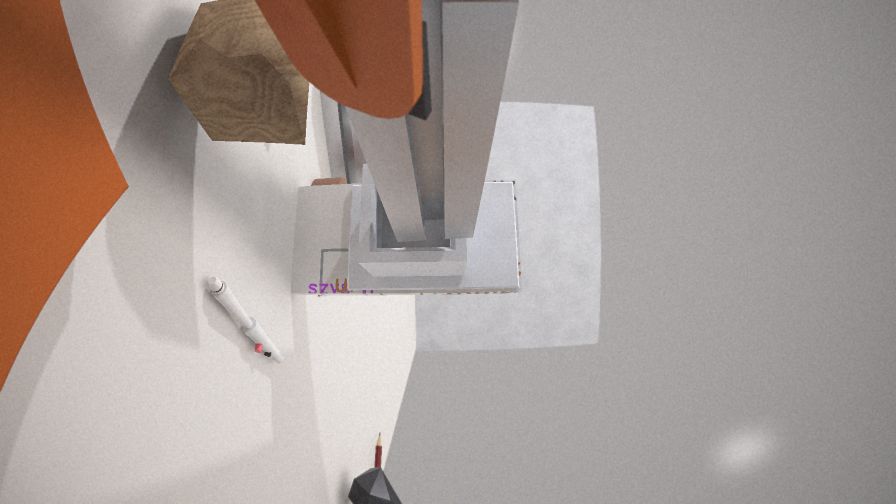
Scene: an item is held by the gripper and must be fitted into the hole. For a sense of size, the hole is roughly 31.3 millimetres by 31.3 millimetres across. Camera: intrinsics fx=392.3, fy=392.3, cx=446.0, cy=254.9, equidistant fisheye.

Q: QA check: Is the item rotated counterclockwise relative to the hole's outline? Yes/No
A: Yes
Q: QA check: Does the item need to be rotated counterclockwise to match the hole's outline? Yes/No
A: No
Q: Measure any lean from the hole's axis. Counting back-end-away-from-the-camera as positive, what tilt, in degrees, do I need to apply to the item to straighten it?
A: -3 degrees
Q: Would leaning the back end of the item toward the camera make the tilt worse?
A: No
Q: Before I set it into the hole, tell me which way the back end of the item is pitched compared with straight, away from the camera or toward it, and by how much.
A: Away from the camera by 3°
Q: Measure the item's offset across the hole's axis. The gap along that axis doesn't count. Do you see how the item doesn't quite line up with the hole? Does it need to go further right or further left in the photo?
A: It needs to go further left.
